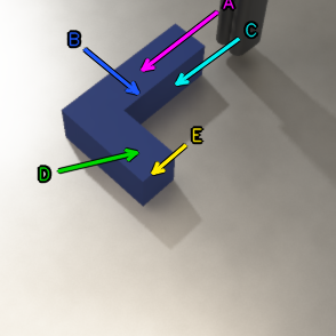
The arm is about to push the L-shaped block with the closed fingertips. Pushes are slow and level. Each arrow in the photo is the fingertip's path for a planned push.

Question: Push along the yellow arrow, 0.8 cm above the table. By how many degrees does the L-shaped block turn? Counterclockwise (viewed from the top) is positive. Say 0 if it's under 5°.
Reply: -20
